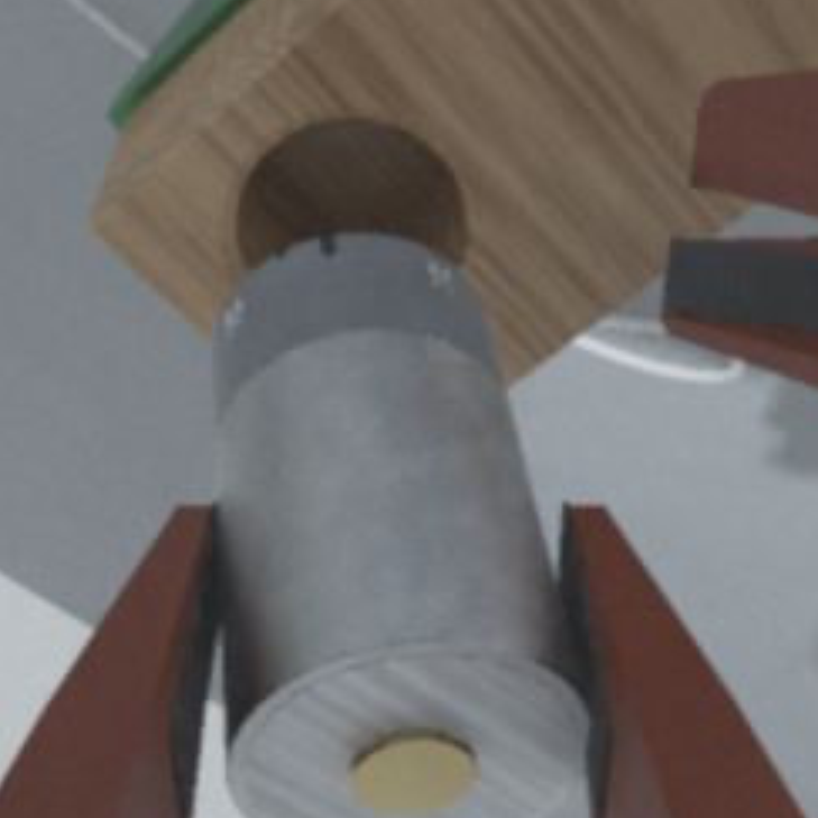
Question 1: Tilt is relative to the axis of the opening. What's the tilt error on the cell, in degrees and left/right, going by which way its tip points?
5° left

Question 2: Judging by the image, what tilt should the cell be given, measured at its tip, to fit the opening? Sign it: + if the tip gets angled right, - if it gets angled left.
5°

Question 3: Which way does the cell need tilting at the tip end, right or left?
Right

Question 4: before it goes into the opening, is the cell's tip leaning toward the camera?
yes

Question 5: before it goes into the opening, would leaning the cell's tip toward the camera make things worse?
yes

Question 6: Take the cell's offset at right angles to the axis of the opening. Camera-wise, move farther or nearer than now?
Farther
